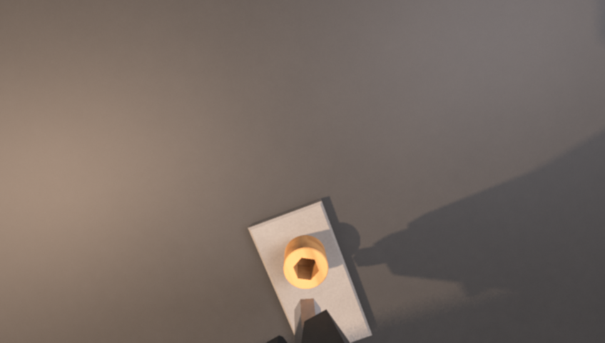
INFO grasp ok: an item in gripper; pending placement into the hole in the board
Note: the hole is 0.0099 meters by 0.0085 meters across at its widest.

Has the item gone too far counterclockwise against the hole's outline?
Yes
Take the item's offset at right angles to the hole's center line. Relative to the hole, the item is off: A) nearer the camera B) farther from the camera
B
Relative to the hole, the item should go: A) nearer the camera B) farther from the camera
A
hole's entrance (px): (306, 269)
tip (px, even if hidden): (307, 307)
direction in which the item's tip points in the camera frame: [-0.04, -0.23, 0.97]
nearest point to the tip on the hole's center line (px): (307, 283)
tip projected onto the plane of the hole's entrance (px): (306, 292)
